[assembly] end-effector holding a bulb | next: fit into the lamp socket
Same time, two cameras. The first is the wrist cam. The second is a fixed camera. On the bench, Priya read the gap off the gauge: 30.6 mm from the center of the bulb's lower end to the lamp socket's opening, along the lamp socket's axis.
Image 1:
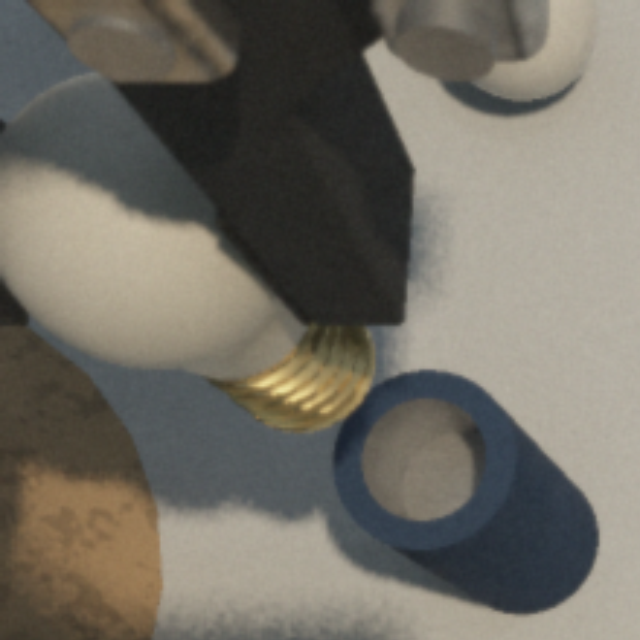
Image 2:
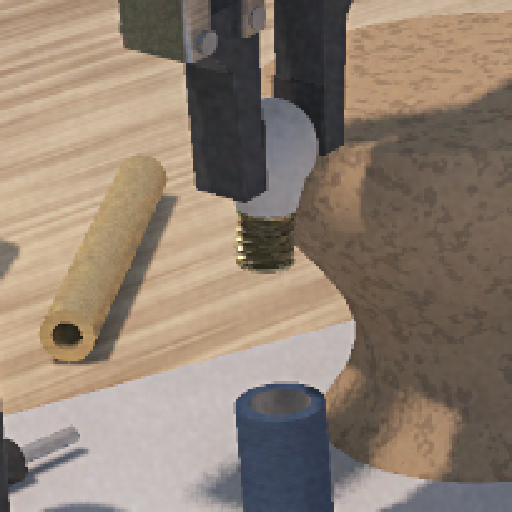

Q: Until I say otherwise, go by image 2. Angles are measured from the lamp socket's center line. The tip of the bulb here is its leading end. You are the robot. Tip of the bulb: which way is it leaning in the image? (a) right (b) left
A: b

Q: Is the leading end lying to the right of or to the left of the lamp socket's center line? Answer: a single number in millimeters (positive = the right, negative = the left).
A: -0.9
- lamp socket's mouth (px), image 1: (424, 459)
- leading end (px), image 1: (308, 367)
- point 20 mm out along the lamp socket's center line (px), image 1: (349, 398)
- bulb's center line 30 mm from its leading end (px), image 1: (100, 182)
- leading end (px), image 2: (264, 262)
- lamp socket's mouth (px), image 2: (280, 401)
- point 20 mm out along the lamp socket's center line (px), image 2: (272, 311)
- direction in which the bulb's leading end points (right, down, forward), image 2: [0.02, 0.93, 0.36]
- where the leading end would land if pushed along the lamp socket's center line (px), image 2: (275, 402)
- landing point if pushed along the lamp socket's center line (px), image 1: (429, 465)

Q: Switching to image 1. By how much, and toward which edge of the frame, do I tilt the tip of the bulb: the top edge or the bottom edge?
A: 5° toward the top edge

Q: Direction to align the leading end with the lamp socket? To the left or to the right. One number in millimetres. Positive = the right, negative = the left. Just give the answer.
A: -0.6
